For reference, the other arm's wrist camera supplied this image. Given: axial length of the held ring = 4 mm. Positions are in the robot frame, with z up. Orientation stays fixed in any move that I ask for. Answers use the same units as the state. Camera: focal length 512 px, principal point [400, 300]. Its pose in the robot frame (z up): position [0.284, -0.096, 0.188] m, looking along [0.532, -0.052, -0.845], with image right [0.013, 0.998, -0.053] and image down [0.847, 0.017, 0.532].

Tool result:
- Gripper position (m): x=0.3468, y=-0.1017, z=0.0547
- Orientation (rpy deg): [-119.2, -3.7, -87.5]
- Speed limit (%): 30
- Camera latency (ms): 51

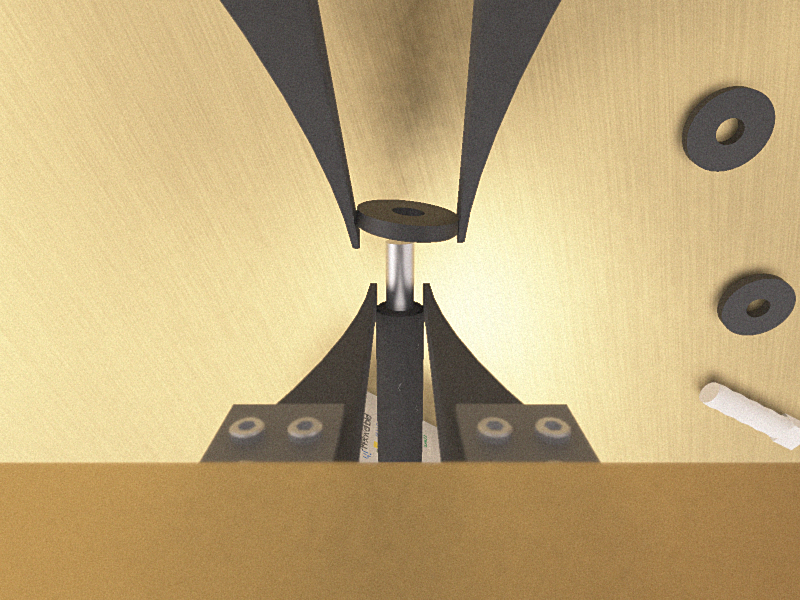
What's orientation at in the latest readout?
[-119.2, -3.7, -87.5]
